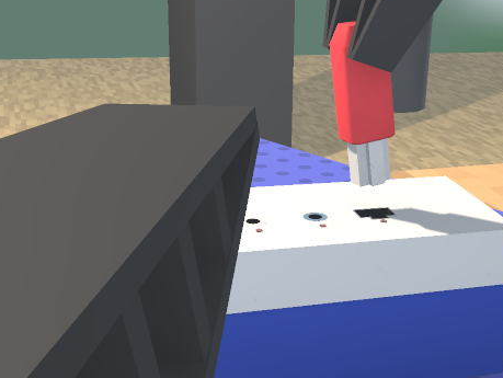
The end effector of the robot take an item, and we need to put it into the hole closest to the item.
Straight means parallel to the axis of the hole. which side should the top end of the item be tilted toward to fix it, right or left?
right
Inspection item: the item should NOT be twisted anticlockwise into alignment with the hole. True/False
True
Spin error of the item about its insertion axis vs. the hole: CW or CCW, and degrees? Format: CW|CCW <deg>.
CCW 9
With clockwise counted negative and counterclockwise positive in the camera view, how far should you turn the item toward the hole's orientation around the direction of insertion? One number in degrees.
-9°
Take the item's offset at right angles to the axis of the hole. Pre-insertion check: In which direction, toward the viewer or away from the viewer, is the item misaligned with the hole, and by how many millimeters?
Away from the viewer, 5 mm
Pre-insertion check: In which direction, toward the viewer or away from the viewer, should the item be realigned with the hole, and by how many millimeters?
Toward the viewer, 5 mm
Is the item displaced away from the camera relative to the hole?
Yes
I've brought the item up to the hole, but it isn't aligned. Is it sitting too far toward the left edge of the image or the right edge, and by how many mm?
The left edge, 2 mm
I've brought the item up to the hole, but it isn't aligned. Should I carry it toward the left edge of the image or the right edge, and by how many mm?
The right edge, 2 mm
